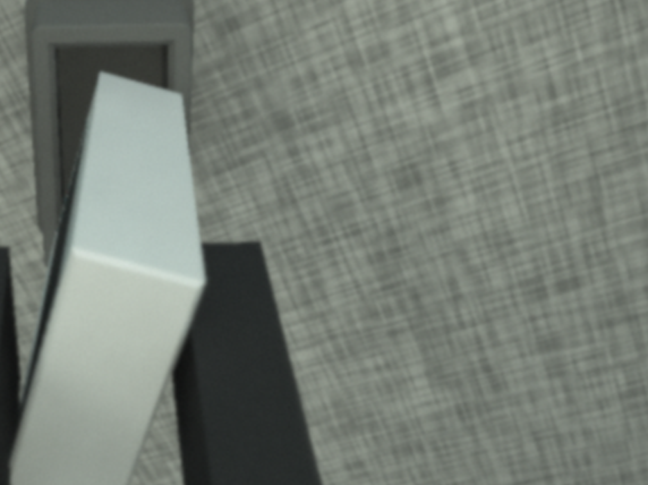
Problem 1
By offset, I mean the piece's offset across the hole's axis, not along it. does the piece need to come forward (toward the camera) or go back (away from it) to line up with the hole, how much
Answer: forward, 2.3 mm
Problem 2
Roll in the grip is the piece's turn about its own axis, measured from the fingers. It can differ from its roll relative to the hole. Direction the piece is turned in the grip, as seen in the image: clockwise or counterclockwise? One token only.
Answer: clockwise
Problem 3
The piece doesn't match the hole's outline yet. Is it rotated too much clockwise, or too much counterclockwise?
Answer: It's rotated too much clockwise.
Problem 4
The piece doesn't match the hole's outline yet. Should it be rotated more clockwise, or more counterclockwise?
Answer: It should be rotated more counterclockwise.
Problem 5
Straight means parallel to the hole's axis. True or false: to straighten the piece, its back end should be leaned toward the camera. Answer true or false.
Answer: false
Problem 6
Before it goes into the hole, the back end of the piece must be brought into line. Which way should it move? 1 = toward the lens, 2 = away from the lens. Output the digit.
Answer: 2
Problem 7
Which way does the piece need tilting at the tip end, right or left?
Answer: Left
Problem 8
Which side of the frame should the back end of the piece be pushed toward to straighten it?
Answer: Right
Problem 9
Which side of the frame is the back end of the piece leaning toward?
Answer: Left
